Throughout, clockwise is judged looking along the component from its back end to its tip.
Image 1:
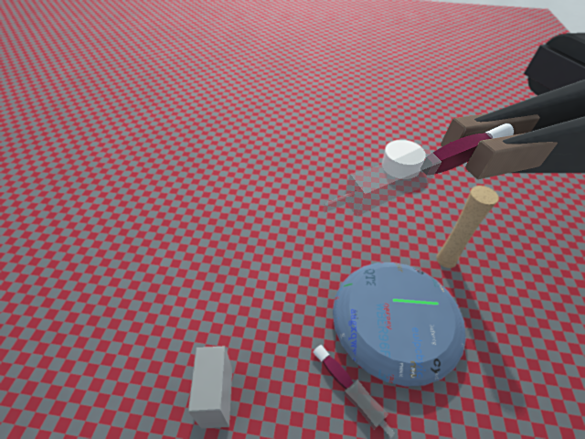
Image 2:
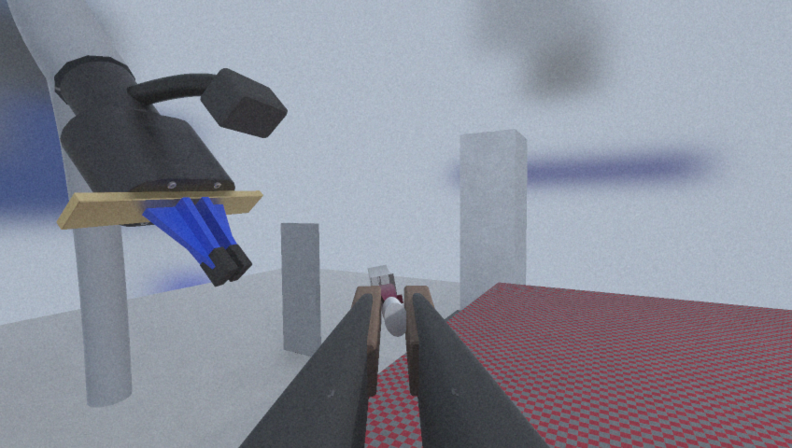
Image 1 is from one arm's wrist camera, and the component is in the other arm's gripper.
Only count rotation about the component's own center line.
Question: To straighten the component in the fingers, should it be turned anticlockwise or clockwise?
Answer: Clockwise

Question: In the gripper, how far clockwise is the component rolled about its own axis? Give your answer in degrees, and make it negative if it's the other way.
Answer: -9.5
